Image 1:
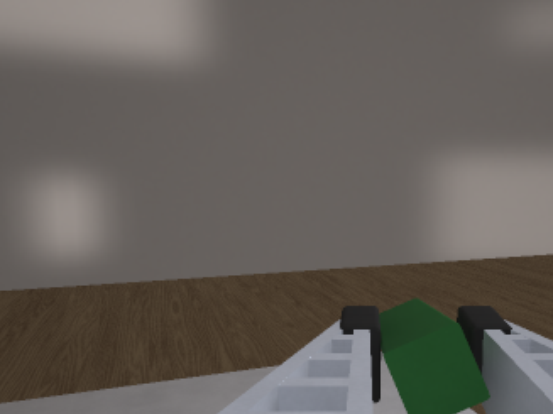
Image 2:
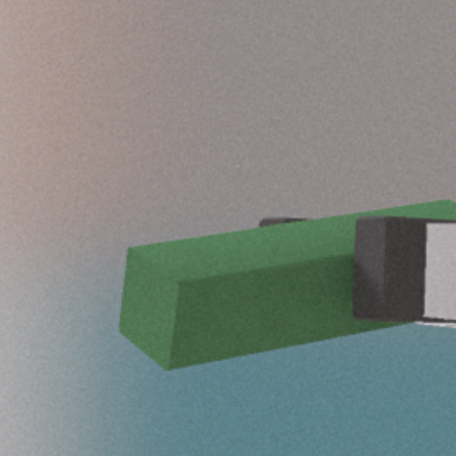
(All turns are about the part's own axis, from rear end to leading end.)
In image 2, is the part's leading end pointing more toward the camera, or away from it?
Toward
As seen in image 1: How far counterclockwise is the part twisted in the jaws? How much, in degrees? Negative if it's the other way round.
23
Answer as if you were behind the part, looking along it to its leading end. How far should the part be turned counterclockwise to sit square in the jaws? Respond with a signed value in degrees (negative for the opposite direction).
-23
